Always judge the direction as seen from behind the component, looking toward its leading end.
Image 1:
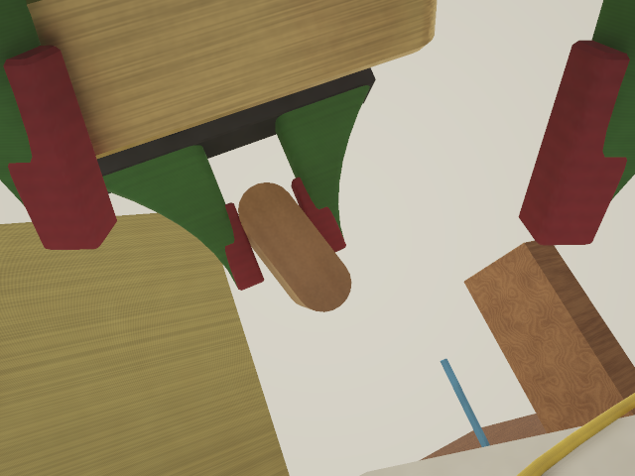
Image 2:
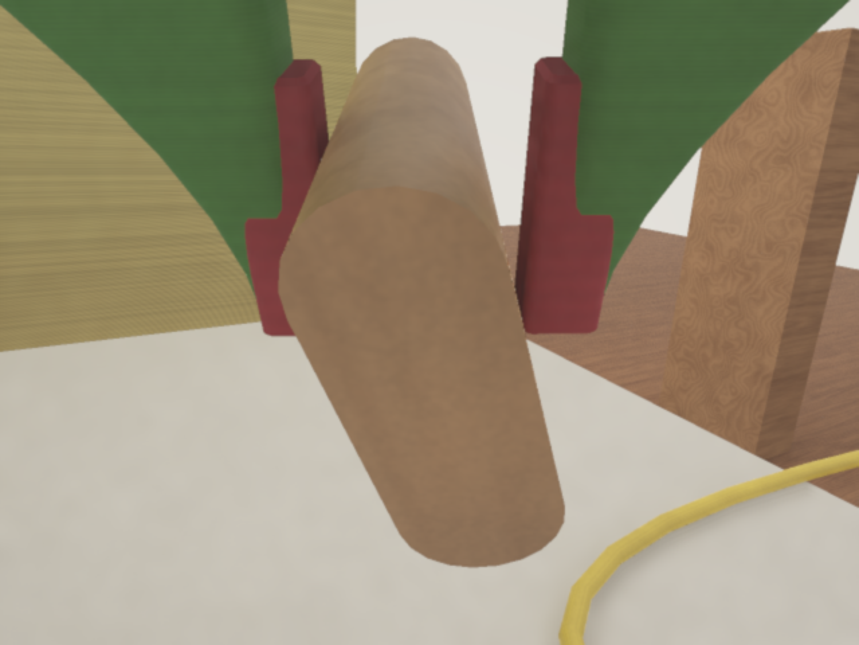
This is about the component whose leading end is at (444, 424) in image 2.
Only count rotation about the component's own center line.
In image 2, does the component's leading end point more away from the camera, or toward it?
Toward

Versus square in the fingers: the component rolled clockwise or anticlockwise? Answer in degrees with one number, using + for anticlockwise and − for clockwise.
-15
